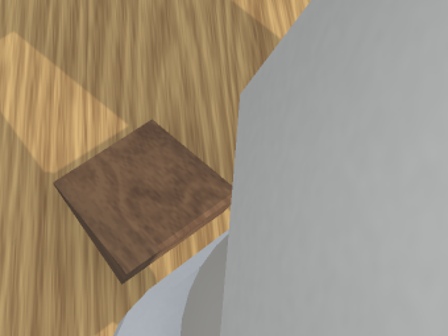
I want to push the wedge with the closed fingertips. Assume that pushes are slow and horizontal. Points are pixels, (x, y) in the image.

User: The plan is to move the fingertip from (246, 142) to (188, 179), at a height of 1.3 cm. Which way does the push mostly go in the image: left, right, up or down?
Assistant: left

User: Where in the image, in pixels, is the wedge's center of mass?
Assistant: (149, 204)

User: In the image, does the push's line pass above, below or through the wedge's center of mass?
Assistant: Through it

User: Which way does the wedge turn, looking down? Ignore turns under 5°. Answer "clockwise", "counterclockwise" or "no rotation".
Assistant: no rotation
